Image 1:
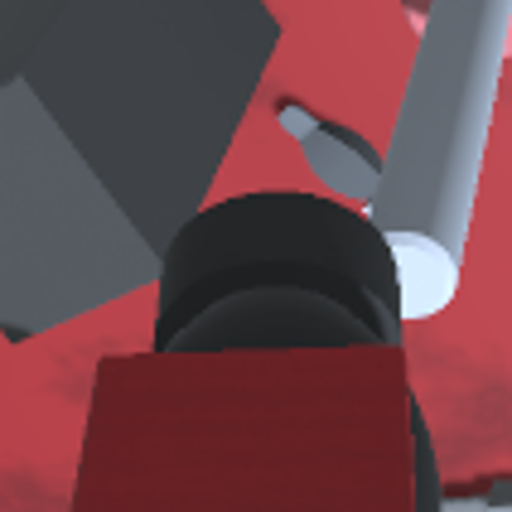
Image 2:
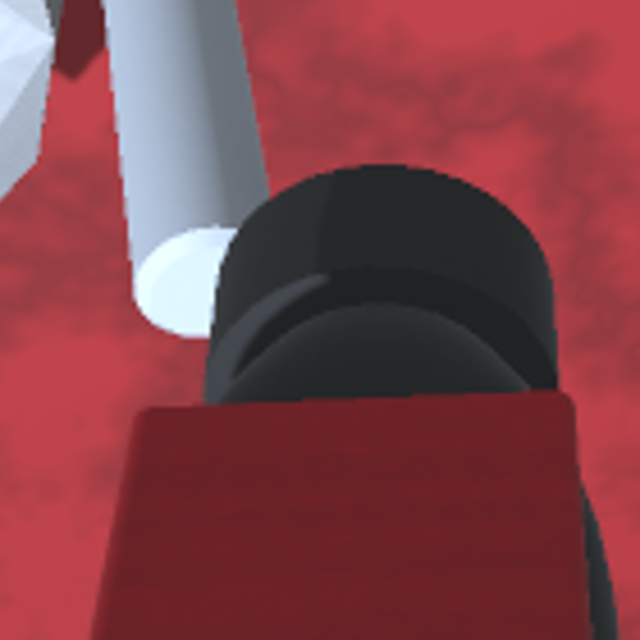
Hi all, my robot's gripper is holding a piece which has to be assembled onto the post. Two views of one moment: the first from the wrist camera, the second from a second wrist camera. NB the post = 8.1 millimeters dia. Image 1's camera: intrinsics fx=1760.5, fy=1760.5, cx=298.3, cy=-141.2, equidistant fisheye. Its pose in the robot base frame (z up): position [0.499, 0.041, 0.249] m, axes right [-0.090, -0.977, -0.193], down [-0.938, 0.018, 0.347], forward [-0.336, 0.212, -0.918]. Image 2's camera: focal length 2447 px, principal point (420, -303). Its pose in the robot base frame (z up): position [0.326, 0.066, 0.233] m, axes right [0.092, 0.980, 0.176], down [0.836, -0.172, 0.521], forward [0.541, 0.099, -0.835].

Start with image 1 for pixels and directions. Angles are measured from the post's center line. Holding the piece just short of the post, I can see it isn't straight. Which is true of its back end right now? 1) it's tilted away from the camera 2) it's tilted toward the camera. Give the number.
1

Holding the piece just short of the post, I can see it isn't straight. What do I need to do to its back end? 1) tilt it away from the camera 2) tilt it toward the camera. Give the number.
2

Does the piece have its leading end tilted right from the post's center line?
No

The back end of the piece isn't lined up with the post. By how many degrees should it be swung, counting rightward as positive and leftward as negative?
-12°

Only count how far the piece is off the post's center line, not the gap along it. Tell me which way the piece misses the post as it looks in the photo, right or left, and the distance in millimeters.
Left, 9 millimeters

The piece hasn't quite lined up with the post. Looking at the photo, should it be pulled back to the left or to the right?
It should be pulled back to the right.
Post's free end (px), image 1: (402, 280)
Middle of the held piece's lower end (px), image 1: (280, 282)
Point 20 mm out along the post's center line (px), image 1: (360, 443)
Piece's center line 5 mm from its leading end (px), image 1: (278, 325)
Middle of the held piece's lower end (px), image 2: (385, 297)
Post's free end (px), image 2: (211, 292)
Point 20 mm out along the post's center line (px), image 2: (255, 599)
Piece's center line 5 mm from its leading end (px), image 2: (382, 361)
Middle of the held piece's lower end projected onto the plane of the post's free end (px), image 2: (379, 271)
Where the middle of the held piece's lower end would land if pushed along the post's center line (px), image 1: (285, 268)

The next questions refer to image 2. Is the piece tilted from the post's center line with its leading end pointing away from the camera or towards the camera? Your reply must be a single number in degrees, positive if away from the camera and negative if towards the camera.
+7
